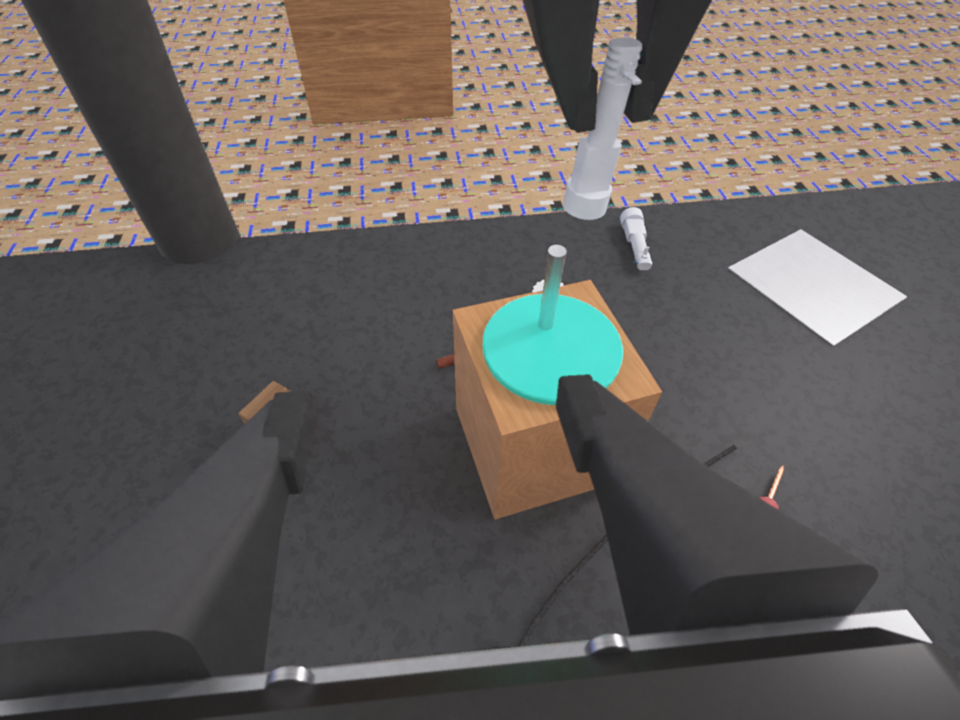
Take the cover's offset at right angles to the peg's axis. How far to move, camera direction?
14.8 mm toward the camera.

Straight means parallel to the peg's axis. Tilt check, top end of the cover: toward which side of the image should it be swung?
Left

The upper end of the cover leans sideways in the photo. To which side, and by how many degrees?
Right, 3°

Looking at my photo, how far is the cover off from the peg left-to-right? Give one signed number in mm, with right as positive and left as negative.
+7.9 mm

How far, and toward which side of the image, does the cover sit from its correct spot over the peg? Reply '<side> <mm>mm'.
right 7.9mm

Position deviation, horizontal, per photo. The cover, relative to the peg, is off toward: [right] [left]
Right
